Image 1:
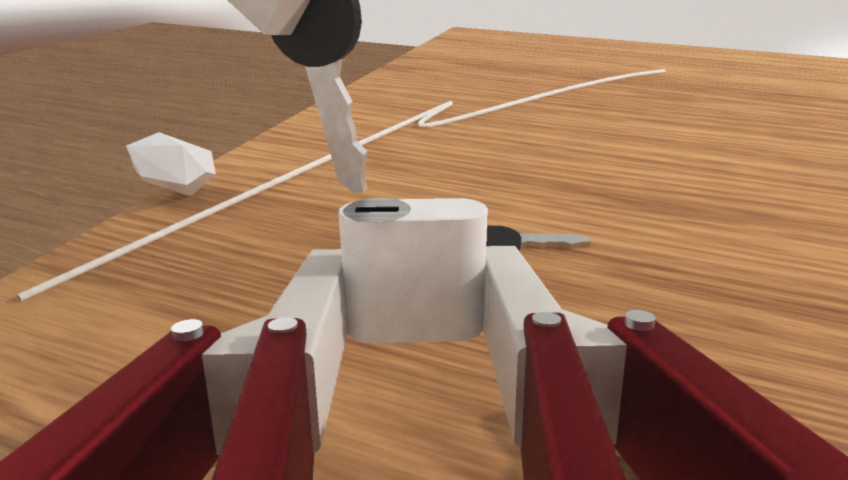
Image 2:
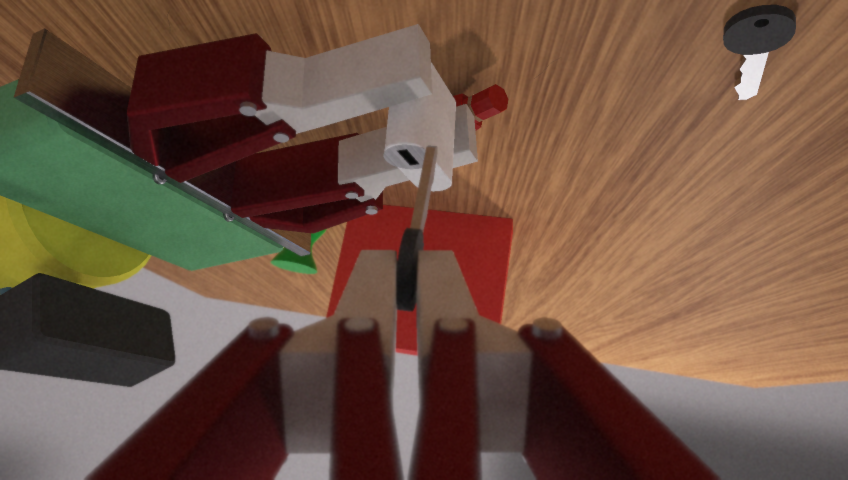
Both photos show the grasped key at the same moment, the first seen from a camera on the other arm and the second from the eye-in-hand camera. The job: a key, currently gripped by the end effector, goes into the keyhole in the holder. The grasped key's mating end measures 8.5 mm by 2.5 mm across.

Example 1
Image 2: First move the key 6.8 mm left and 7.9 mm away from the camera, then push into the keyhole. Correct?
Not yet. Swing the key's rear end 6 degrees right and 10 degrees away from the camera, pivoting on its tip. Turn it 19 degrees counterclockwise, as seen from its rear end. Then make that move, and slide it straight in.
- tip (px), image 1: (360, 190)
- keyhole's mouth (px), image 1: (377, 209)
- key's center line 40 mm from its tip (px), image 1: (309, 4)
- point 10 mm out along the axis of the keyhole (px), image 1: (374, 164)
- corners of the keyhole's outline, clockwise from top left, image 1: (355, 207), (399, 206), (398, 211), (354, 212)
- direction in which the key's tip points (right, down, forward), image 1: [0.21, 0.89, 0.41]
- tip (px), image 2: (433, 148)
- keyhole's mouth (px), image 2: (408, 157)
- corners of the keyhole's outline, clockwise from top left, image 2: (396, 150), (406, 148), (419, 164), (410, 165)
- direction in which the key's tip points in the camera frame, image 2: [0.16, -0.85, 0.50]
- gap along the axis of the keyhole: 1.1 mm
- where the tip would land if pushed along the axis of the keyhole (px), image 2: (433, 145)
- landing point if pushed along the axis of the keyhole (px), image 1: (361, 195)
